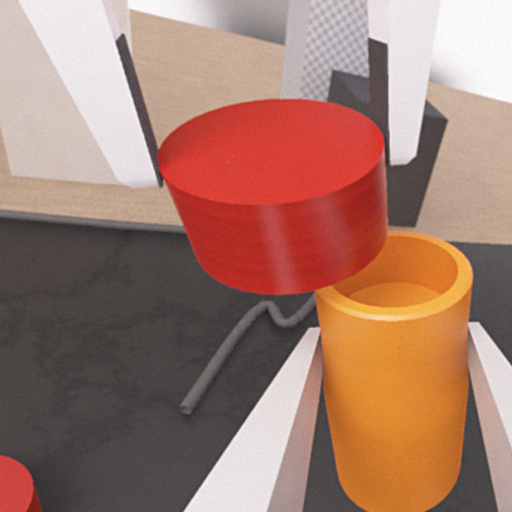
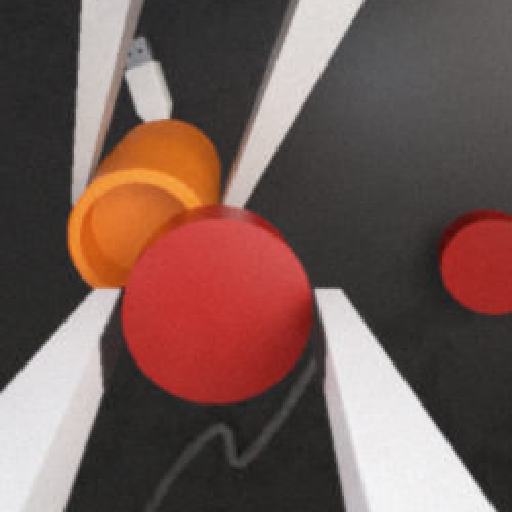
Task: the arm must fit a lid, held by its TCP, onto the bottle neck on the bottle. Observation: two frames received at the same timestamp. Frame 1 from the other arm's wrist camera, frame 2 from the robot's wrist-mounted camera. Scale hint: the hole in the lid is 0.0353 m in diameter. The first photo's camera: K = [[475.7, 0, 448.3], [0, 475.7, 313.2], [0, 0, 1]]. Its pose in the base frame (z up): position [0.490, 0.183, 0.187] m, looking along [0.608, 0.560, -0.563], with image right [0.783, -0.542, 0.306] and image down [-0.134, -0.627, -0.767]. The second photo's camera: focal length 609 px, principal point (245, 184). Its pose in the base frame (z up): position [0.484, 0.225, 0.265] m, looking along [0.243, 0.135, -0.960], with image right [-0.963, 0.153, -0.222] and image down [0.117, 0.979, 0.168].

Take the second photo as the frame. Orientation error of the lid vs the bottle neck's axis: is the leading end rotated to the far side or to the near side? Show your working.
If it were straight, the lid would be seen about 24° from end-on
It's seen about 16° from end-on
Its tail end leans 24 - 16 = 8° to the near side, so its leading end points to the far side
Answer: far side

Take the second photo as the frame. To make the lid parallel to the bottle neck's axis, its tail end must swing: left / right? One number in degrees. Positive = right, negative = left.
-1

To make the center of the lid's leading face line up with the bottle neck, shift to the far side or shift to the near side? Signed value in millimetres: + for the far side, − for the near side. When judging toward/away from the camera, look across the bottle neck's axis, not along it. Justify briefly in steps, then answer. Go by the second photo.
The second photo: leading end at (215, 285), bottle neck at (139, 239)
The first photo: leading end at (294, 231), bottle neck at (393, 267)
Let g be the gap along the axis, d the offset away from the second photo's camera, and s the offset to the right in the second photo
s ≈ 19.8 mm
In the second photo it looks 3.6 mm out along the axis: 0.36 g + 0.92 d - 0.17 s = 3.6
In the first photo it looks 8.1 mm out along the axis: 0.84 g + 0.54 d - 0.06 s = 8.1
Solving: g = 8.3 mm, d = 4.3 mm
Answer: -4.3

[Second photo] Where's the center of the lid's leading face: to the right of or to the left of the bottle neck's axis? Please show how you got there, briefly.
Leading end at (215, 285), bottle neck at (139, 239)
Gap along the axis ≈ 8.1 mm
Pushed straight on, it lands at (216, 272)
Its miss has a component of 81.7 px right
Scale that way ≈ 4.12 px/mm
Offset = 81.7 / 4.12 = 19.8 mm
Answer: right
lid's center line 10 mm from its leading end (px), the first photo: (285, 188)
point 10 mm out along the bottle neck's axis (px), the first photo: (392, 227)
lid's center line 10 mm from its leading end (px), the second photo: (217, 299)
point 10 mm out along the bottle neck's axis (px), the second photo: (133, 254)
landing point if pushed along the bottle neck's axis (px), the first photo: (300, 264)
